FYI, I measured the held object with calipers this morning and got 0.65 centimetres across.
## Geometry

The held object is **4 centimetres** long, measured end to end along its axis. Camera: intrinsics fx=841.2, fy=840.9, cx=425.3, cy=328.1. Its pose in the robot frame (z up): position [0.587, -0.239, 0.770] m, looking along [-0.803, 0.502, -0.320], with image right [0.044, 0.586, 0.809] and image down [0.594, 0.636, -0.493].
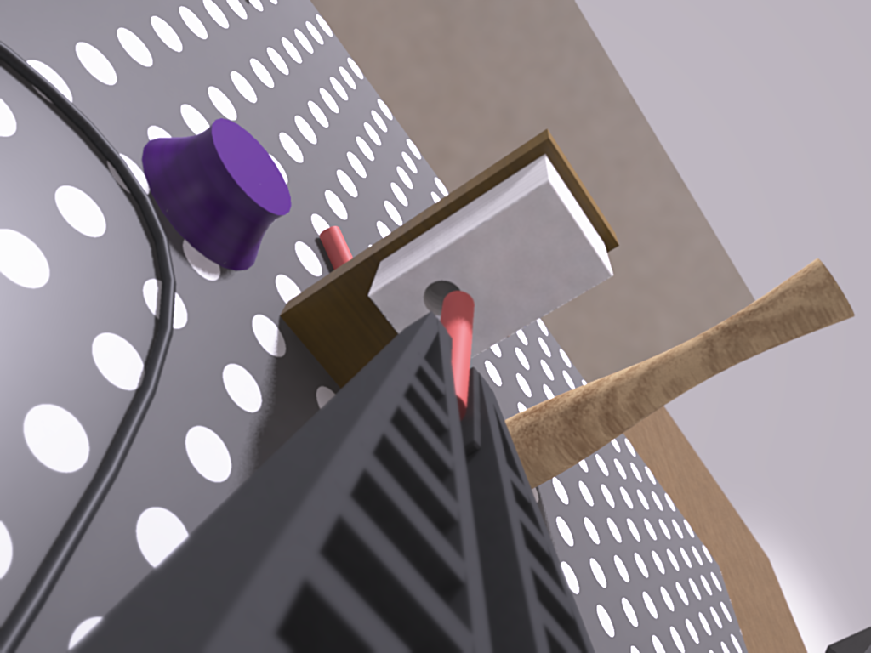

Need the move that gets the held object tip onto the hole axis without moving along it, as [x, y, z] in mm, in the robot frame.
[-0.1, -0.7, -4.0]
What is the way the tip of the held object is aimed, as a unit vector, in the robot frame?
[-0.98, 0.21, 0.01]
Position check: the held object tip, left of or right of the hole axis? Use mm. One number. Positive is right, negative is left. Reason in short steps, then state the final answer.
Tip at [458, 305], hole at [442, 298]
Gap along the axis ≈ 7.1 mm
Pushed straight in, it lands at [460, 291]
Its miss has a component of 16.2 px right
Scale that way ≈ 4.71 px/mm
Offset = 16.2 / 4.71 = 3.4 mm
Final answer: +3.4
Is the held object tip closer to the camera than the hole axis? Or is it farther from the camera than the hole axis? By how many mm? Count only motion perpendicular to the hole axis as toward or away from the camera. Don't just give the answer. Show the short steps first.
Tip at [458, 305], hole at [442, 298]
Gap along the axis ≈ 7.1 mm
Pushed straight in, it lands at [460, 291]
Its miss has a component of 9.6 px closer to the camera
Scale that way ≈ 4.31 px/mm
Offset = 9.6 / 4.31 = 2.2 mm
Final answer: 2.2 mm closer
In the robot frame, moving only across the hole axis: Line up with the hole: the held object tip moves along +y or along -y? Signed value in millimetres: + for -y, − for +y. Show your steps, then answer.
Move right ≈ -3.4 mm, along [0.15, 0.66, 0.74]
Move farther from the camera ≈ 2.2 mm, along [0.16, 0.72, -0.68]
y: -3.4 × 0.66 + 2.2 × 0.72 = -0.7 mm
Final answer: +0.7
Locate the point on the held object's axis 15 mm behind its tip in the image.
[454, 339]
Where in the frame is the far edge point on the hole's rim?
[440, 316]
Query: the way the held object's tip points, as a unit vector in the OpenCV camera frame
[0.09, -0.45, 0.89]
